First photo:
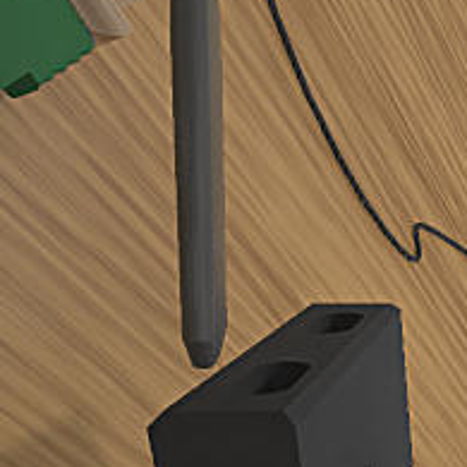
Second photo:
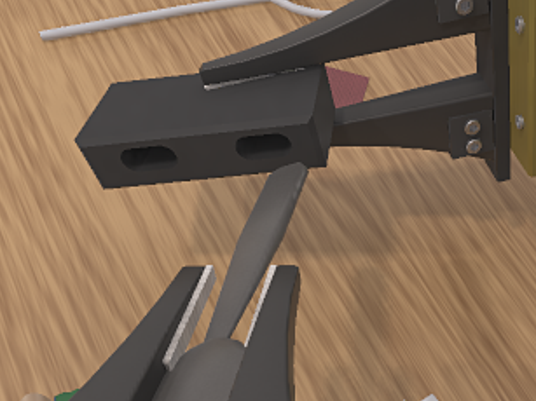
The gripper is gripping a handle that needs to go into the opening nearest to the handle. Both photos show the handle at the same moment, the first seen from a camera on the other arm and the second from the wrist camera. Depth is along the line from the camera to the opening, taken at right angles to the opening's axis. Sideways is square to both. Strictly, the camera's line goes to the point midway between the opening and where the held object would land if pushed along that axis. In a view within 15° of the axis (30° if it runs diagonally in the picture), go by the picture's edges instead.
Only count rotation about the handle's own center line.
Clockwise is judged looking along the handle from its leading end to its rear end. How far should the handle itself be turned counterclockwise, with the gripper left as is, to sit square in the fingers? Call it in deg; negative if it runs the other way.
18
